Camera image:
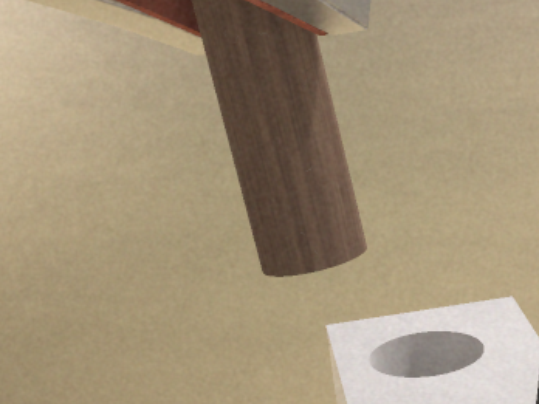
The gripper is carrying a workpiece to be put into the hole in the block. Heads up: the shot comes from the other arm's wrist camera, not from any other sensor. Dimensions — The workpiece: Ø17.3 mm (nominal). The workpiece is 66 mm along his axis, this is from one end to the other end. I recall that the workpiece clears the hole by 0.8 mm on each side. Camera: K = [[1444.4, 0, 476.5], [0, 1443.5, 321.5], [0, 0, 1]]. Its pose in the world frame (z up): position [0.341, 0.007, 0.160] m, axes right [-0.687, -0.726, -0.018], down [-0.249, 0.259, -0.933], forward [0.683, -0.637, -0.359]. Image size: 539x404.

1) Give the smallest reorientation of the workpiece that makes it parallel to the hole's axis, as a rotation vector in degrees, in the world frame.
[2, -8, 0]

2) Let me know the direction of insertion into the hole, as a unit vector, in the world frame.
[-0.04, -0.06, -1.00]

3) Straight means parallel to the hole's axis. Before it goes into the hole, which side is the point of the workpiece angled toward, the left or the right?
It's angled toward the right.

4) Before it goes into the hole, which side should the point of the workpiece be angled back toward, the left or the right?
It should be angled back toward the left.

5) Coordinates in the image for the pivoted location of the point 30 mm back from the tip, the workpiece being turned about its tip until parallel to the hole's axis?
[289, 75]

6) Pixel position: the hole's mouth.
[426, 353]

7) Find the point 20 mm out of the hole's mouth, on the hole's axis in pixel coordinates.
[413, 237]

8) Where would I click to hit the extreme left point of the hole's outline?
[369, 360]

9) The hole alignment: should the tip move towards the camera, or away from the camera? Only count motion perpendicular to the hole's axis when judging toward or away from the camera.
Towards

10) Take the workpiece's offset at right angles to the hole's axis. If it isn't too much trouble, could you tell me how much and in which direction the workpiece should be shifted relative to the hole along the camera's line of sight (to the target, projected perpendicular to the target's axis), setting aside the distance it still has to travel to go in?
4.6 mm toward the camera

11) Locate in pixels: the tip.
[314, 259]

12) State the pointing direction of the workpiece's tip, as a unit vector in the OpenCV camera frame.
[0.20, 0.93, 0.29]

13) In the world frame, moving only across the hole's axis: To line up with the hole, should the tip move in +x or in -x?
-x

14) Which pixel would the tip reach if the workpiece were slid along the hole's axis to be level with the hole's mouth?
[328, 355]

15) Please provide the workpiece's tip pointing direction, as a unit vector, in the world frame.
[-0.17, -0.09, -0.98]

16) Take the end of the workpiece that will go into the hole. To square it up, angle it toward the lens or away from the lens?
Away from the lens
